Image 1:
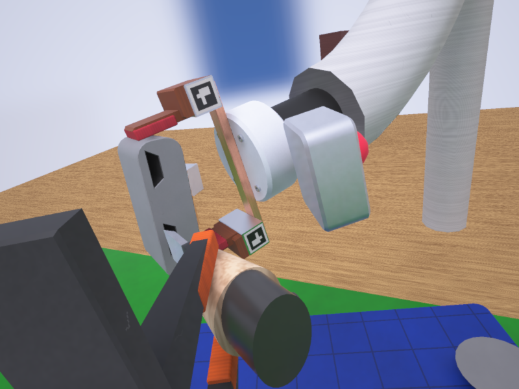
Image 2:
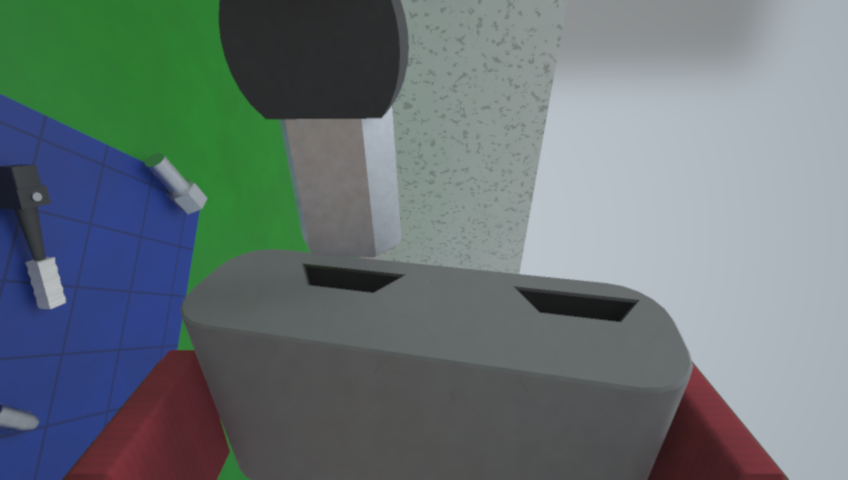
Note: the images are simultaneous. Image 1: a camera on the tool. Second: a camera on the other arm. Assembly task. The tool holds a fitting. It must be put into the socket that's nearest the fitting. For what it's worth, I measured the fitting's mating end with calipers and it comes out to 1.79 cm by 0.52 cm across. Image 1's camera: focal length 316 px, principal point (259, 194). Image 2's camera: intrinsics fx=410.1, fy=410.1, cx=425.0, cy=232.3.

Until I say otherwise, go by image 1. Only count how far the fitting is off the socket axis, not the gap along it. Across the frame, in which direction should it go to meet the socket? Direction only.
right
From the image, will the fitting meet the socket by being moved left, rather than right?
No
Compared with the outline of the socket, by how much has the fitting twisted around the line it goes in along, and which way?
Anticlockwise, 5°.
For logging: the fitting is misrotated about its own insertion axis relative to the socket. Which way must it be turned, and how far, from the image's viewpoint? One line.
clockwise 5 degrees
